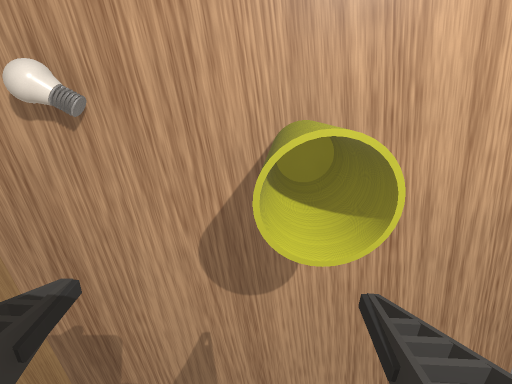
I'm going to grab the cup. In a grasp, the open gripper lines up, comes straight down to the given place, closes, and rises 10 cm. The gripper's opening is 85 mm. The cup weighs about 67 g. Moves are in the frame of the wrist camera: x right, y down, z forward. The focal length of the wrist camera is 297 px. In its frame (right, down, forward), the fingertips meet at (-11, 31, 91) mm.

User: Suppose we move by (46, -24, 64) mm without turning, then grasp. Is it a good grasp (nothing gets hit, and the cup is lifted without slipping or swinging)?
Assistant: Yes
